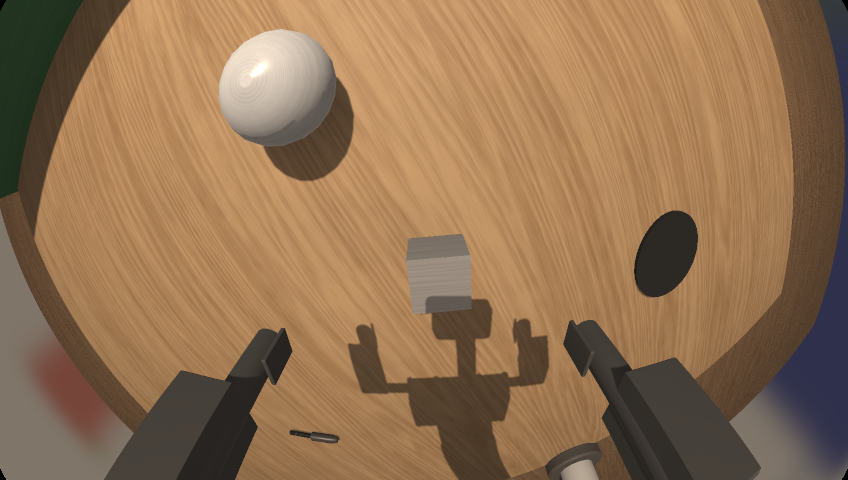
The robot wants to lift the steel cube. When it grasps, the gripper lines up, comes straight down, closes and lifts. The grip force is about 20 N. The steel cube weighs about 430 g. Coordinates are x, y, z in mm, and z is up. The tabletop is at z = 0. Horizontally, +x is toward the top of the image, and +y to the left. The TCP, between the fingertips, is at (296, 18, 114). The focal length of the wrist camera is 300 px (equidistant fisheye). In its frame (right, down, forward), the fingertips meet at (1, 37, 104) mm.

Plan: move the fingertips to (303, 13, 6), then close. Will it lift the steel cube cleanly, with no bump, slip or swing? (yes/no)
no

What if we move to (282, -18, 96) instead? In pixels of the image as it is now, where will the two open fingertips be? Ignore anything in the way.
(386, 343) and (606, 325)

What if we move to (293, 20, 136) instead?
(263, 385) and (580, 379)

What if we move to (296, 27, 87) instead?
(291, 302) and (523, 298)

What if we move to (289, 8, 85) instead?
(332, 313) and (557, 305)

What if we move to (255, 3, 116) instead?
(341, 411) and (572, 397)

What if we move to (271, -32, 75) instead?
(418, 334) and (603, 318)

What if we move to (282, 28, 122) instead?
(268, 375) and (540, 375)
